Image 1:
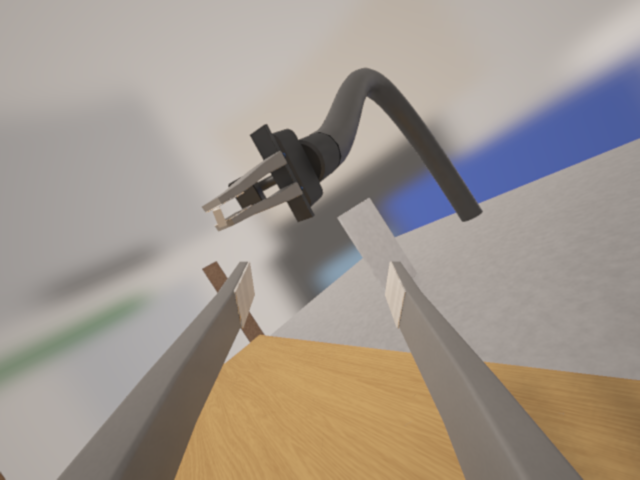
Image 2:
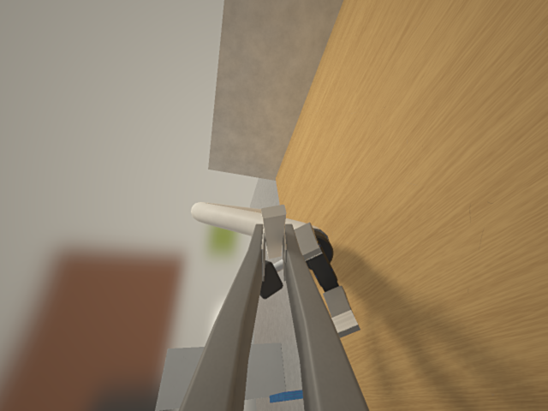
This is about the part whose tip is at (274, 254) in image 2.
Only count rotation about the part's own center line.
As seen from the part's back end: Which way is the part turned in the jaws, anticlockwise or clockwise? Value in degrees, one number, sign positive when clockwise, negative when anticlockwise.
-11.3
